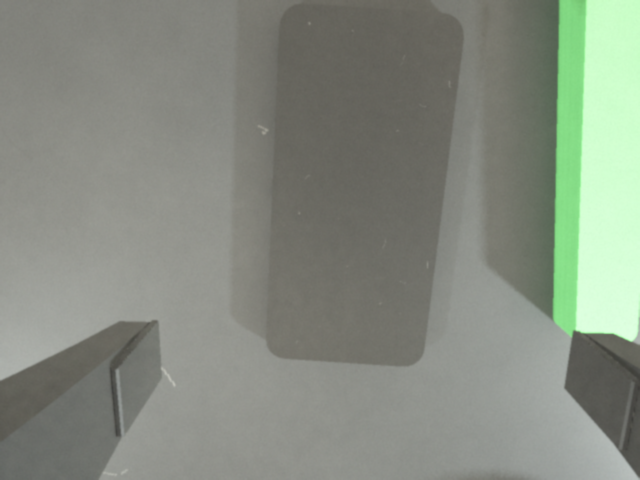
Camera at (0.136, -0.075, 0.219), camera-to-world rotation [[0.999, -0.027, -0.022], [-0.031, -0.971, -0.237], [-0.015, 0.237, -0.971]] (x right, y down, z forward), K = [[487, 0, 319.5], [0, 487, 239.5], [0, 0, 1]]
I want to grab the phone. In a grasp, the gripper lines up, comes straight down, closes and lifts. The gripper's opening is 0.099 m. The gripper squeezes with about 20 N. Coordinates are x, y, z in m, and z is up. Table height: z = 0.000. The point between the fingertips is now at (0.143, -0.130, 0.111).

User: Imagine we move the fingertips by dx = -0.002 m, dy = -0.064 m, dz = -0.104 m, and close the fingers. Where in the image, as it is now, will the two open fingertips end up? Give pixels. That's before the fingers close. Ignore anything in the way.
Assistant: (242, 373) and (447, 379)

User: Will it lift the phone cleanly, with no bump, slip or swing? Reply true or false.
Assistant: false

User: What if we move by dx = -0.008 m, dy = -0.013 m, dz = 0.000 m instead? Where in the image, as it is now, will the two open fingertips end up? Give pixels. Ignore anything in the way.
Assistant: (134, 399) and (529, 409)

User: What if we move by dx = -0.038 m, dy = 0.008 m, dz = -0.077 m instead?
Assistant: (129, 244) and (378, 250)
